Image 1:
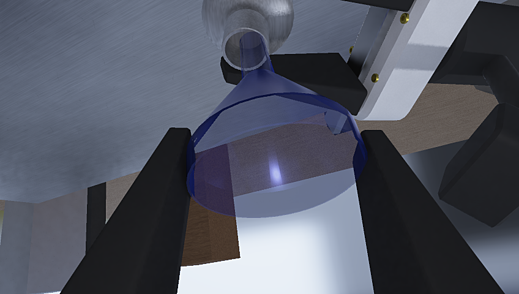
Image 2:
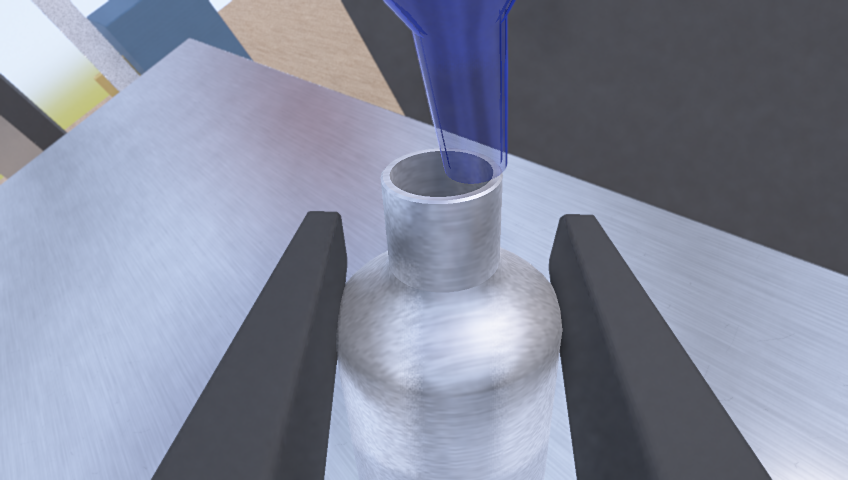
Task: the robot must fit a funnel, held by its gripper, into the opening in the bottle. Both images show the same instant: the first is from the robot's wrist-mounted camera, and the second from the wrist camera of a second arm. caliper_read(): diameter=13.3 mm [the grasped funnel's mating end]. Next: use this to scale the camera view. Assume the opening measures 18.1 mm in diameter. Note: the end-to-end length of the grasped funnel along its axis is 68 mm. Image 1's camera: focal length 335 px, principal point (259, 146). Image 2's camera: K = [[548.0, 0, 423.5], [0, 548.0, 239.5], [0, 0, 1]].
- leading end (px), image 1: (251, 42)
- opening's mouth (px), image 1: (245, 50)
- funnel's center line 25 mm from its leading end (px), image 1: (259, 83)
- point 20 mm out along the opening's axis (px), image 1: (243, 76)
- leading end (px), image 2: (475, 164)
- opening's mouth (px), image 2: (441, 172)
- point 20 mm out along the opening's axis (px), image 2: (437, 54)
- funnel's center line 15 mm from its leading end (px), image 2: (466, 82)
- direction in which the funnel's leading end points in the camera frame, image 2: [0.16, 0.72, 0.67]
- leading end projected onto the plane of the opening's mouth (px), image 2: (475, 176)
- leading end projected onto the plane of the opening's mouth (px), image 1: (252, 39)
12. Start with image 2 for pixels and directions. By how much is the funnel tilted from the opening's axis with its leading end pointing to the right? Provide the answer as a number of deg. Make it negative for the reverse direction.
6
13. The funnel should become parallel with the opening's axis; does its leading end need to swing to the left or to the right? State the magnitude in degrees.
6 degrees left
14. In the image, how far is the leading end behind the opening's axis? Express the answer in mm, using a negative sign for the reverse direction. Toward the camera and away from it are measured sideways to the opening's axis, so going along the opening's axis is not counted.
-2
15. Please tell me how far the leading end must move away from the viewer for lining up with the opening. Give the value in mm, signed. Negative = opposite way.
2
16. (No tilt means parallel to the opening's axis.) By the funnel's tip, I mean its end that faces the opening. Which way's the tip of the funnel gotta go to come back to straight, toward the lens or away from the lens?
Toward
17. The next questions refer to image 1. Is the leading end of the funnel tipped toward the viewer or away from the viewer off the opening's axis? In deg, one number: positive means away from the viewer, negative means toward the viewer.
-8
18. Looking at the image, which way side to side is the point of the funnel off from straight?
Left
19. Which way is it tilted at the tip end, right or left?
left
